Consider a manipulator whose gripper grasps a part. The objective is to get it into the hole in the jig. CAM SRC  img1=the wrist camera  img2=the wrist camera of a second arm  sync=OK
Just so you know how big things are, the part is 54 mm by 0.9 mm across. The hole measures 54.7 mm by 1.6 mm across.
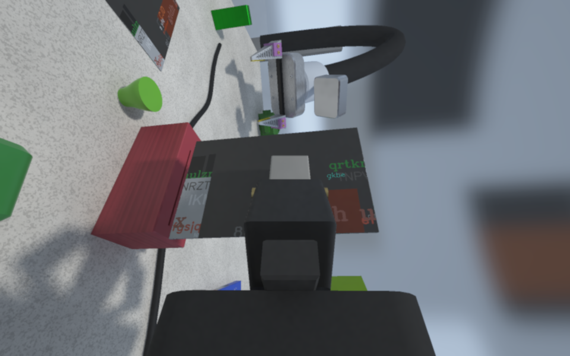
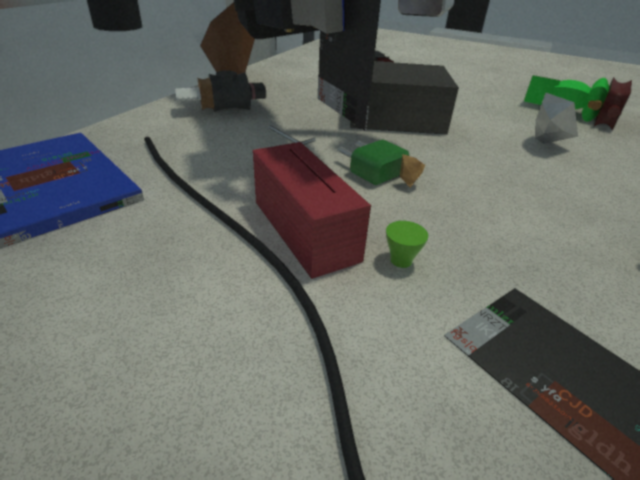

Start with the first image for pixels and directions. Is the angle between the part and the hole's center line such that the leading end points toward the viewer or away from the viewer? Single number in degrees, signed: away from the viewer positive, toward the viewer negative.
0
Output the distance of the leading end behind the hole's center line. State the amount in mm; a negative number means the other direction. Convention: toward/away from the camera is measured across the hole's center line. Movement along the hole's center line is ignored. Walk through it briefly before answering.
The first image: leading end at (184, 184), hole at (181, 184)
The second image: leading end at (339, 113), hole at (310, 168)
Let g be the gap along the axis, d the offset away from the first image's camera, and s the offset downward in the first image
s ≈ 0.2 mm
In the first image it looks 1.5 mm out along the axis: 0.85 g + 0.53 d = 1.5
In the second image it looks 31.2 mm out along the axis: 0.89 g - 0.4 d + 0.23 s = 31.2
Solving: g = 21.1 mm, d = -31.0 mm
Answer: -31.0
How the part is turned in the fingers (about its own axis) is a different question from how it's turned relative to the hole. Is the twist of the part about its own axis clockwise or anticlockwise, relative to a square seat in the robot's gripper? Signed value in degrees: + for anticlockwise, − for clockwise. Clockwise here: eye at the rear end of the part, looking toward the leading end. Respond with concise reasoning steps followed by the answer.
Across its leading end, its midline runs from (169, 235) to (196, 143)
Square in the fingers, that would run from (164, 231) to (199, 149)
So it's rolled about 10° anticlockwise
Answer: 10
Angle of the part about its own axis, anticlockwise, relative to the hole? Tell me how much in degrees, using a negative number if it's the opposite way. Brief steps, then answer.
Across its leading end, its midline runs from (169, 235) to (196, 143)
Matched to the hole, that would run from (169, 235) to (196, 143)
So it's rolled about 0°
Answer: 0
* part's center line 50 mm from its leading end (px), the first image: (285, 177)
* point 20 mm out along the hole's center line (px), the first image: (211, 182)
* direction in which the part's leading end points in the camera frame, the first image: [-0.99, 0.06, 0.12]
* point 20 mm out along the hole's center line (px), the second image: (311, 133)
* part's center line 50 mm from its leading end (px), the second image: (346, 14)
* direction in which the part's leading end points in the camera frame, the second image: [-0.04, 0.80, 0.60]
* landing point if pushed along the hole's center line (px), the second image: (337, 148)
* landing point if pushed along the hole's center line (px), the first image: (144, 186)
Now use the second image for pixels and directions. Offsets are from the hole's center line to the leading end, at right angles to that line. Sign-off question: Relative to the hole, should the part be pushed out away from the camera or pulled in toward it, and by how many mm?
In toward the camera, 27.5 mm
